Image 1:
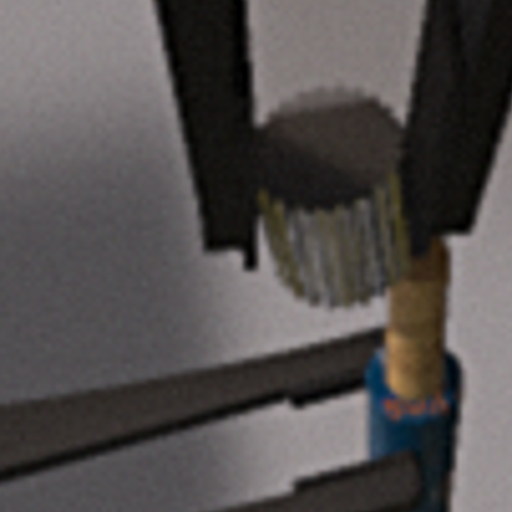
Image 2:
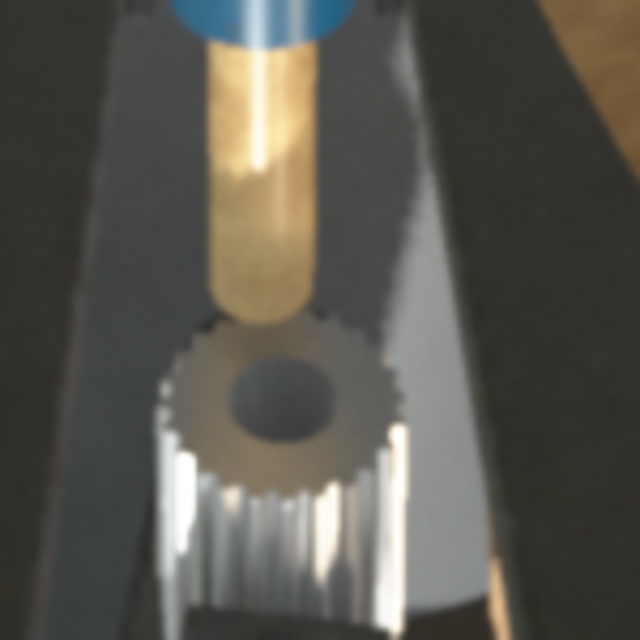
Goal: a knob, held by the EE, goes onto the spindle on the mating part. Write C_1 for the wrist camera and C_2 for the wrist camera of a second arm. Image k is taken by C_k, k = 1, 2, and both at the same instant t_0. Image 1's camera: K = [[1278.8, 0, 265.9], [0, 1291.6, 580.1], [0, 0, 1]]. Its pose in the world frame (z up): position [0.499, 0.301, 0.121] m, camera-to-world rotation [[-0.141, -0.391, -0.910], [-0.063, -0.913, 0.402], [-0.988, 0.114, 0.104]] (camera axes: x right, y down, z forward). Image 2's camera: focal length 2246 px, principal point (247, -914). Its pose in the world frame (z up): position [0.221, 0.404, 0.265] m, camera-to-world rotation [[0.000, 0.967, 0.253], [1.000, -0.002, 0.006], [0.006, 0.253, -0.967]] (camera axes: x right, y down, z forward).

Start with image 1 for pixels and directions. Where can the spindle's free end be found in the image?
(420, 257)

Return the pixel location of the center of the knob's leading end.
(343, 249)

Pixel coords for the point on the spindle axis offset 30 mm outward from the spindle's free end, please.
(428, 84)

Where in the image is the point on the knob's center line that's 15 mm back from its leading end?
(328, 171)

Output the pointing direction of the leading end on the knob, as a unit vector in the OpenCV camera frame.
[0.17, 0.39, 0.91]

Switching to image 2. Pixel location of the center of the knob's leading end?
(282, 399)

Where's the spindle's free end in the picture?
(261, 281)

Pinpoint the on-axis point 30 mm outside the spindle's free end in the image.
(261, 557)

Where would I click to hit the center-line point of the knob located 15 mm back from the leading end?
(281, 561)

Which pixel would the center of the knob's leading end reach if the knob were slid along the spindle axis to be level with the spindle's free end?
(282, 386)

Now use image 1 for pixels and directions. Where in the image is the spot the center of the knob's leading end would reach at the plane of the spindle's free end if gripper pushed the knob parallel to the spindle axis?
(343, 255)

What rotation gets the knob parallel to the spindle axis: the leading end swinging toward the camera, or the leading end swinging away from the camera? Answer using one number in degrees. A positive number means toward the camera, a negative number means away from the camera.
1

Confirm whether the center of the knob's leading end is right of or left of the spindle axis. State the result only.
Left

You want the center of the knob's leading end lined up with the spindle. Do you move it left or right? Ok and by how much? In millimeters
Right, 10.0 mm

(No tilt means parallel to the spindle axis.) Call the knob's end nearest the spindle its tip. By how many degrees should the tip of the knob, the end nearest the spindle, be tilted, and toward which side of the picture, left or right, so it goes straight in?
5° to the left

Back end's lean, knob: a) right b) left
b

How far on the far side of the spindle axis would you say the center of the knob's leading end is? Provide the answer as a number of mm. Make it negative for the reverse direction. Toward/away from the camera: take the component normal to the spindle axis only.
0.5

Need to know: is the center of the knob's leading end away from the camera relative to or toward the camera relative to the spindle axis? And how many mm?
Away, 0.5 mm
